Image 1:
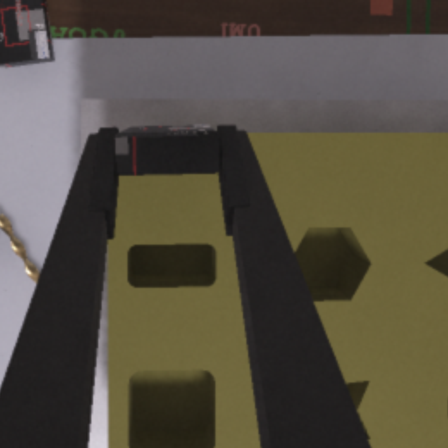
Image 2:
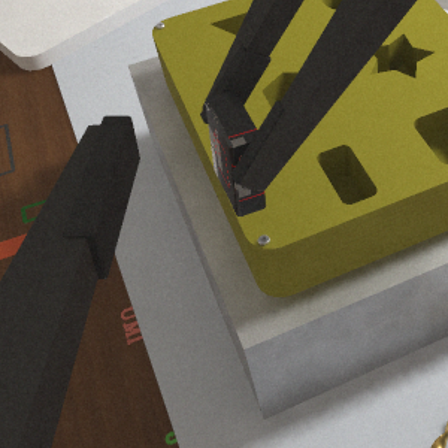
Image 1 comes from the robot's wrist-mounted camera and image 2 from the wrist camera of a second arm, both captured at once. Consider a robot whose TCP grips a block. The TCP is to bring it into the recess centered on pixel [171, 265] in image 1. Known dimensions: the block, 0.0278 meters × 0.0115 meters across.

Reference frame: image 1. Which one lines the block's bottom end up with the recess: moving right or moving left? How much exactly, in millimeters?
Right, 0.8 mm
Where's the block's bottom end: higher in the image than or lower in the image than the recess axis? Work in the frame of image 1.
Higher
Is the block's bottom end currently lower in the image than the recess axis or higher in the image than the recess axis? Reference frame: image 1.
Higher
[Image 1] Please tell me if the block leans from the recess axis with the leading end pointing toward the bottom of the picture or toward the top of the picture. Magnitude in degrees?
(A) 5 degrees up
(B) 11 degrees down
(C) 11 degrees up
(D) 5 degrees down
A
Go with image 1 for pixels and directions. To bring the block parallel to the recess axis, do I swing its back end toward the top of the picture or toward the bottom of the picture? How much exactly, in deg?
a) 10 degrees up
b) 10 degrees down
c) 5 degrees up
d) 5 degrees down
c
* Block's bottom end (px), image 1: (170, 143)
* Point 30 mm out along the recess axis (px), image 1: (172, 287)
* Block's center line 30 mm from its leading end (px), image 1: (168, 151)
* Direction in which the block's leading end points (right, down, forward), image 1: [-0.02, -0.06, 1.00]
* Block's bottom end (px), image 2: (239, 187)
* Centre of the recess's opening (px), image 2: (346, 173)
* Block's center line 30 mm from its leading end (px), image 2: (233, 129)
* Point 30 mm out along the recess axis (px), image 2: (341, 120)
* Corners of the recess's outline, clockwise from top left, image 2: (314, 155), (347, 143), (380, 193), (345, 207)
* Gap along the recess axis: 15.2 mm
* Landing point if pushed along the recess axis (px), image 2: (245, 213)
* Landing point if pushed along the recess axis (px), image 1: (169, 143)
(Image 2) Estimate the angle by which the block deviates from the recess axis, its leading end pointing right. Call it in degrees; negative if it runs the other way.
-5
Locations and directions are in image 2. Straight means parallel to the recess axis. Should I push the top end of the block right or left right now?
Left
